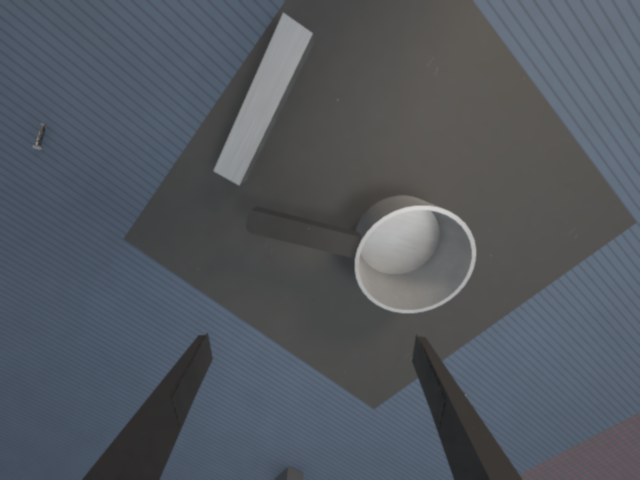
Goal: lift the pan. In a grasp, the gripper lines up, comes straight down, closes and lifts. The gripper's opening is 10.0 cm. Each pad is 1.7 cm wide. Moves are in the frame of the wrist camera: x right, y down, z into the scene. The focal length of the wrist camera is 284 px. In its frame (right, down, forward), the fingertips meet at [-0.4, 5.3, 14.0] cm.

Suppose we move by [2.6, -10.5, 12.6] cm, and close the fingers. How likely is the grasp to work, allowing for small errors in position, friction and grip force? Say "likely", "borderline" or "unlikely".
unlikely
